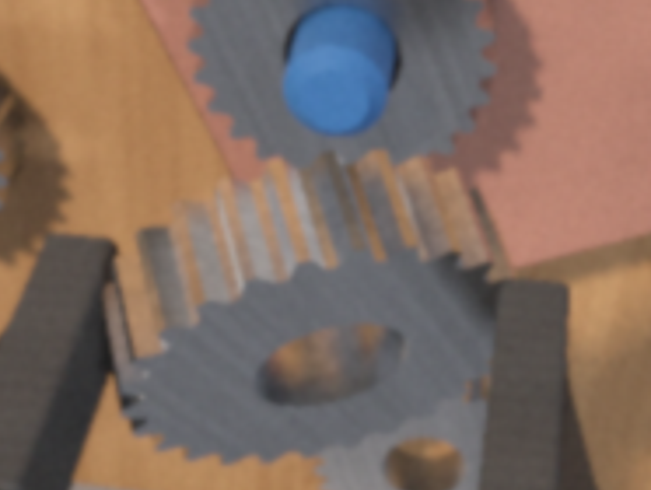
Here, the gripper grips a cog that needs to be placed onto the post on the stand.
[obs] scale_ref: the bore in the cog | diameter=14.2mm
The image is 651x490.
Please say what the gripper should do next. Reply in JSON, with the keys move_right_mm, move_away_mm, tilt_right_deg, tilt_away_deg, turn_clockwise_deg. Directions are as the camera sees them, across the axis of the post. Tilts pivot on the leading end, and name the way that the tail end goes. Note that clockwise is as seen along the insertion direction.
{"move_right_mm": -0.8, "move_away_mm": 0.2, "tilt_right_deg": -23, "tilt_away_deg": -18, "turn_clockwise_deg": 0}
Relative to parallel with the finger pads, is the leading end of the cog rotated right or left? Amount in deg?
Left, 23°
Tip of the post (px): (333, 101)
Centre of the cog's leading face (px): (305, 275)
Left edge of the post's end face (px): (299, 93)
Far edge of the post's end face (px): (327, 130)
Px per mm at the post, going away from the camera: 7.7
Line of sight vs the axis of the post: 30°
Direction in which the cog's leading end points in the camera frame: [-0.32, -0.82, 0.47]
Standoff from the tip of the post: 33 mm
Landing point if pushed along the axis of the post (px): (341, 101)
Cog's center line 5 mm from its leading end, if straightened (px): (298, 308)
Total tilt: 29°
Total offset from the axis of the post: 1 mm
